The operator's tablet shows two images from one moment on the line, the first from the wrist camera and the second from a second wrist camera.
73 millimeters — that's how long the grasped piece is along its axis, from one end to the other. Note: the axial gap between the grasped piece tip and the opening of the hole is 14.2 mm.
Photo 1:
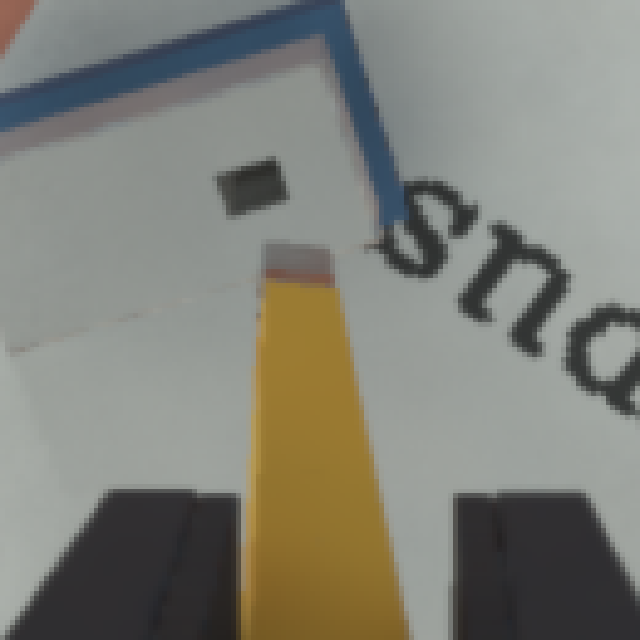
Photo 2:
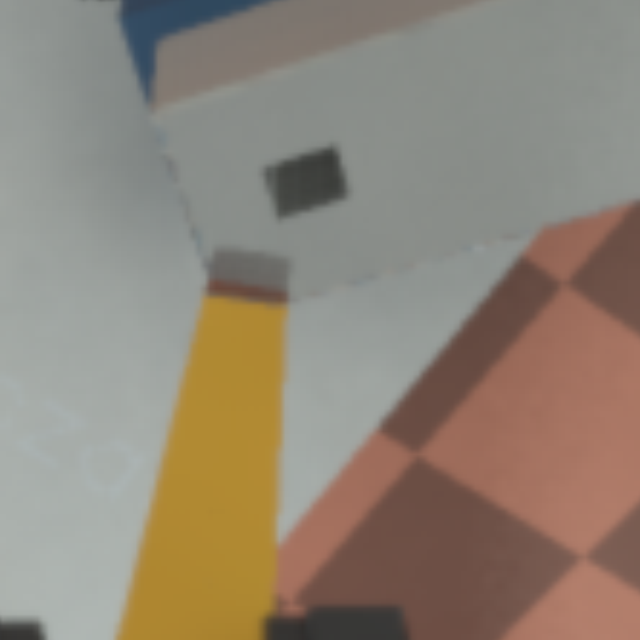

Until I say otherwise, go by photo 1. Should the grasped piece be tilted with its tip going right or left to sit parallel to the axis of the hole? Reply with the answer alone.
right
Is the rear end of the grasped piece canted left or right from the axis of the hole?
right
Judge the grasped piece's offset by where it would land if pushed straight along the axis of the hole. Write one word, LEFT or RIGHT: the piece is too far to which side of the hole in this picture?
RIGHT
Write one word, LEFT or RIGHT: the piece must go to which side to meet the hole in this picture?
LEFT
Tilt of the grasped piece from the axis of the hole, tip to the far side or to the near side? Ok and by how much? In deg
near side, 4°
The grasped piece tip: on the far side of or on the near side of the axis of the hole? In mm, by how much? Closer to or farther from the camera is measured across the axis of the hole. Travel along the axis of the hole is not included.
far side, 0.7 mm
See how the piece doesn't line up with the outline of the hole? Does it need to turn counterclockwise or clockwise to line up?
counterclockwise
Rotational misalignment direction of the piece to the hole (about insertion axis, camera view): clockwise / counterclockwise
clockwise
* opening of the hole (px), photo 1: (252, 188)
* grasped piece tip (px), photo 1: (292, 254)
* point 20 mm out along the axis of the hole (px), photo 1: (238, 262)
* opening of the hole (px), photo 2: (306, 182)
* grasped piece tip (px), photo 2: (250, 264)
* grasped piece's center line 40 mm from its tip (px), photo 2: (202, 592)
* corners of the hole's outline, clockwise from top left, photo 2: (261, 168), (335, 144), (350, 197), (277, 220)
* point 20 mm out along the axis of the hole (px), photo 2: (308, 327)
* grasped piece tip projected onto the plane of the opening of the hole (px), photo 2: (253, 165)
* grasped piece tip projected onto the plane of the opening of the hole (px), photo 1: (297, 202)
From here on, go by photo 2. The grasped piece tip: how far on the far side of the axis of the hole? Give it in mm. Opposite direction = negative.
-1.3
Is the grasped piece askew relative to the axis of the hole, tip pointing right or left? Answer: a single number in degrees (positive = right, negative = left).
3
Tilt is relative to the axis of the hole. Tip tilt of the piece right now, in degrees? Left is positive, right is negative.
-3°
